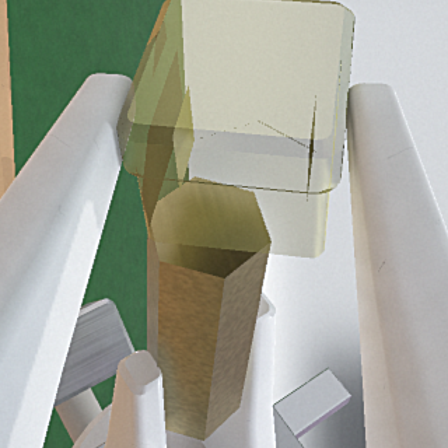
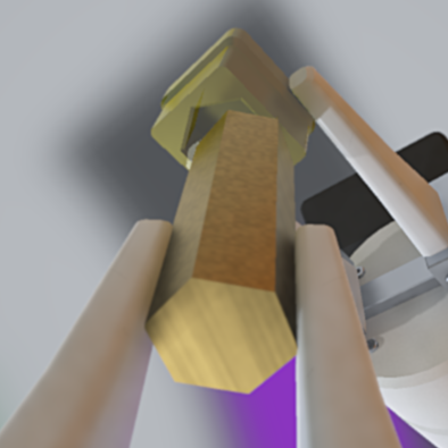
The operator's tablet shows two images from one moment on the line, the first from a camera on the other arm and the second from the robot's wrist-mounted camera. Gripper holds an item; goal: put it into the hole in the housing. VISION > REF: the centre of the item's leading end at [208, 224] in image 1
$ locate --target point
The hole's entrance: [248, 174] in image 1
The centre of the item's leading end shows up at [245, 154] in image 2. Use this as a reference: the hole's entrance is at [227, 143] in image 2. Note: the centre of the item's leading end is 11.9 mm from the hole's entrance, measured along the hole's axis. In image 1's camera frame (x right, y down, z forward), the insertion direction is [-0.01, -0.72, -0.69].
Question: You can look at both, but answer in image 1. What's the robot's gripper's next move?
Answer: Tilt the item's tail end 6.7° to the right, pivoting on its tip. Twist it 24.0° anticlockwise, as seen from its tail end. Move the item 7.0 mm to the right. Then slide it straight in.
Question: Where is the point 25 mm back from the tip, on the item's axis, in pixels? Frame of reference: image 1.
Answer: [201, 304]
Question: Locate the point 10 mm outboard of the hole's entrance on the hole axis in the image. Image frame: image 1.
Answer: [249, 214]
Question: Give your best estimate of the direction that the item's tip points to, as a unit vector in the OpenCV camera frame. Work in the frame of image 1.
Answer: [0.11, -0.71, -0.70]
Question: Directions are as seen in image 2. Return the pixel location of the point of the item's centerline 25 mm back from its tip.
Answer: [238, 209]
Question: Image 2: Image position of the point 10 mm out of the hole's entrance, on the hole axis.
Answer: [220, 163]
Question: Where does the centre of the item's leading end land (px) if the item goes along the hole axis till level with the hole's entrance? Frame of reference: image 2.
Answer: [252, 130]
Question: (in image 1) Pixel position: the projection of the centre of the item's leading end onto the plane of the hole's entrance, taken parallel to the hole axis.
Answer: [204, 177]
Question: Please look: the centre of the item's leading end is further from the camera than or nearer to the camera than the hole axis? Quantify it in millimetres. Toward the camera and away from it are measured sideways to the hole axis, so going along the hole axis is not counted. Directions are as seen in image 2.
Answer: 5.2 mm nearer
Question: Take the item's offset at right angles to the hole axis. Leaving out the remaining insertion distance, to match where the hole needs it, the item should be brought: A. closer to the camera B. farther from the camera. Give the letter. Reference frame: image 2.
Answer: B
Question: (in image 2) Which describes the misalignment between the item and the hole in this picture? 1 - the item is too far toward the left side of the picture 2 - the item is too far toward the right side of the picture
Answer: 2
